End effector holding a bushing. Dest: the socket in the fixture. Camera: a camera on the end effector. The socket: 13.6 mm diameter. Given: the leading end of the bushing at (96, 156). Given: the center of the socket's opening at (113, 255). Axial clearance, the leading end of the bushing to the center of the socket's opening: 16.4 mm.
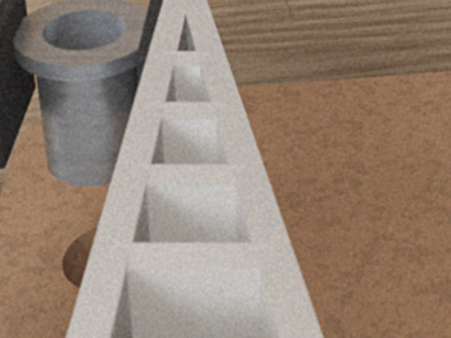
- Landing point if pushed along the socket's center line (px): (116, 256)
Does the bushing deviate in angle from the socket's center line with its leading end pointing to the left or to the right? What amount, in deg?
Left, 5°
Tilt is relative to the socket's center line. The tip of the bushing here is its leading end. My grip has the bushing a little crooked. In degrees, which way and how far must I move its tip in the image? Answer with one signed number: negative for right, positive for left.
-5°
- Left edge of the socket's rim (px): (62, 267)
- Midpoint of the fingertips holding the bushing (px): (93, 35)
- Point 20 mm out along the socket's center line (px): (87, 131)
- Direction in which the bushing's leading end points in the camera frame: [0.00, 0.90, 0.45]
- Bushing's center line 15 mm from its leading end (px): (86, 53)
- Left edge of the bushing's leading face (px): (46, 164)
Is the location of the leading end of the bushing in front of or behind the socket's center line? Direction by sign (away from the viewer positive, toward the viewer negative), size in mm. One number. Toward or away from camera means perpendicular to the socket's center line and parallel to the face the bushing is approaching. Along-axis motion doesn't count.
0
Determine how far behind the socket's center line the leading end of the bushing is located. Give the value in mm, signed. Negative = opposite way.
0
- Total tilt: 5°
